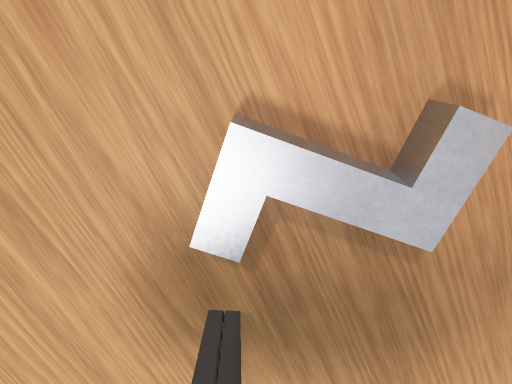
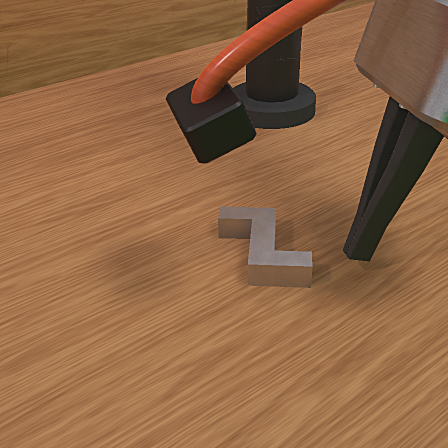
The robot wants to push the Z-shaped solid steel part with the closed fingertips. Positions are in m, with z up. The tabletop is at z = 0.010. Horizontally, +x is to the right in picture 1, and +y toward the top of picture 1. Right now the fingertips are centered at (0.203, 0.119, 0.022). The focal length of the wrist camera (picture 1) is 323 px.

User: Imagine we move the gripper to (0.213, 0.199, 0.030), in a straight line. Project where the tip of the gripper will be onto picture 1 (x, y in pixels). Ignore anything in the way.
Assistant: (250, 93)

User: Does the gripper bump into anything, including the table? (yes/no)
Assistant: yes

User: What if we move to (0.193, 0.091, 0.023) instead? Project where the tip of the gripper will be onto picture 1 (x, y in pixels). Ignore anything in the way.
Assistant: (201, 380)
